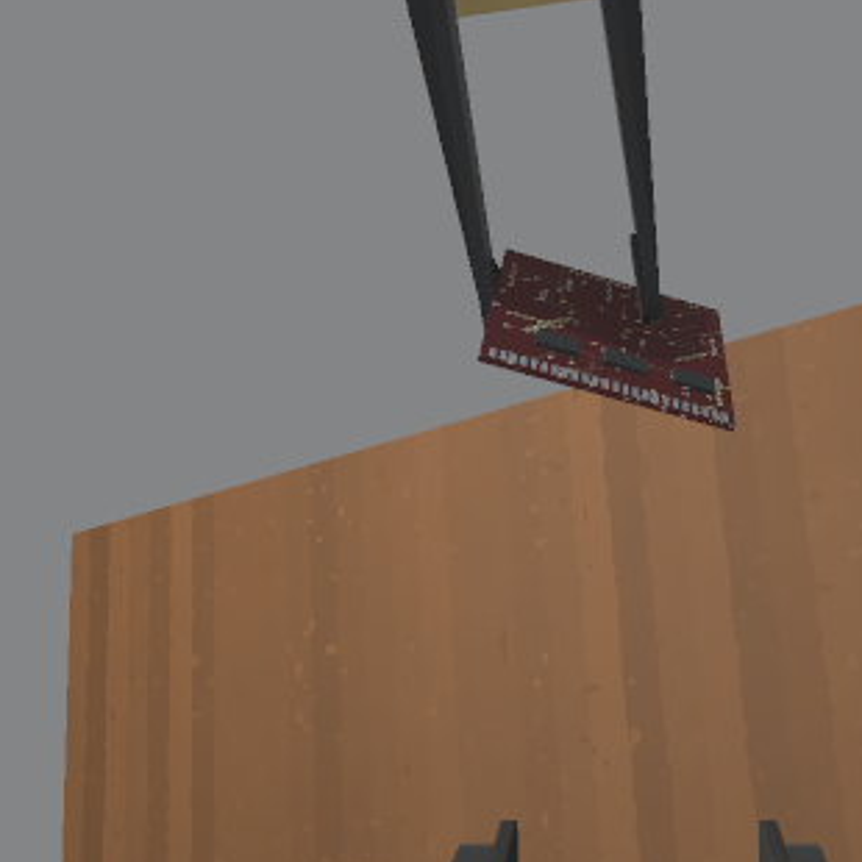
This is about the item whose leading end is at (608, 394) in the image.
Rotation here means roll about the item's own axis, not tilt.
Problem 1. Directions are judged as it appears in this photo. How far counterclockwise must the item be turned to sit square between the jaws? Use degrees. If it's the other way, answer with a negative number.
+25

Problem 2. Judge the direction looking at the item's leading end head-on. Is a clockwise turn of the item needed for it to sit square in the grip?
no

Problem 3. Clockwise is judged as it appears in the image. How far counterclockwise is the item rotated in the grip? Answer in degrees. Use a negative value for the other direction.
-25

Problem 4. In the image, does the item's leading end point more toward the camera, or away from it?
toward
